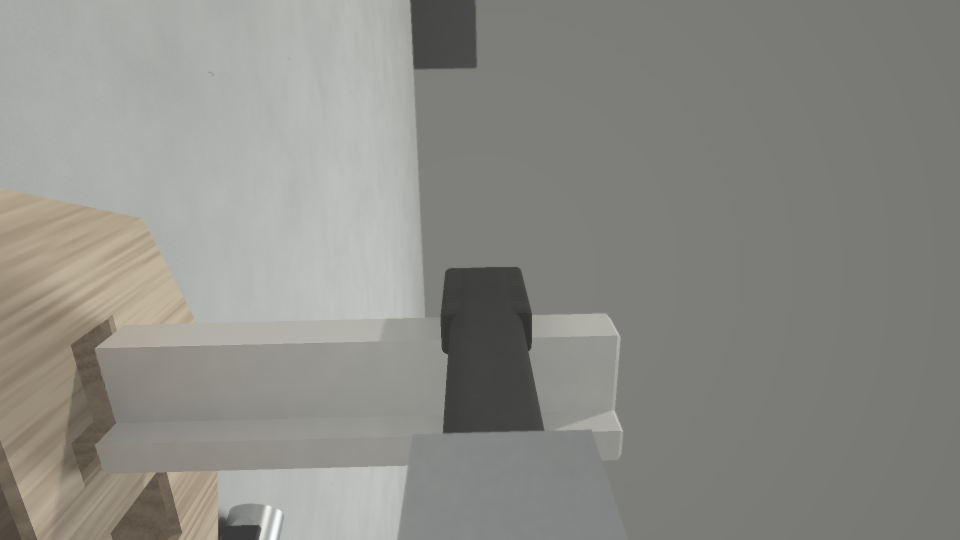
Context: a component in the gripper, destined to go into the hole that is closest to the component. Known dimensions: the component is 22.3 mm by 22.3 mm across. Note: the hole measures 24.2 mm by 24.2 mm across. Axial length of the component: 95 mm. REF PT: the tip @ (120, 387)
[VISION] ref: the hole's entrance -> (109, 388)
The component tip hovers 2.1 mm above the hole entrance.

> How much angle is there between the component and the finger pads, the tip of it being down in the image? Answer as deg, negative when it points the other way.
0.0

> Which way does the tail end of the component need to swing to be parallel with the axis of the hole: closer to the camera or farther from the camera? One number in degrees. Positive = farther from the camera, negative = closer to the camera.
0.0

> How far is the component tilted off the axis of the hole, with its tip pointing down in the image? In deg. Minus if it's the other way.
0.0

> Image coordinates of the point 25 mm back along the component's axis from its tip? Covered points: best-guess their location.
(249, 384)

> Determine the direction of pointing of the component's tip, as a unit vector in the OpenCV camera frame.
[-1.00, 0.02, -0.01]

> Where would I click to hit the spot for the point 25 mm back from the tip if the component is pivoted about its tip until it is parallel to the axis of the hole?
(249, 384)

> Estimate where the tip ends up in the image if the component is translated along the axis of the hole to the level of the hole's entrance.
(109, 388)
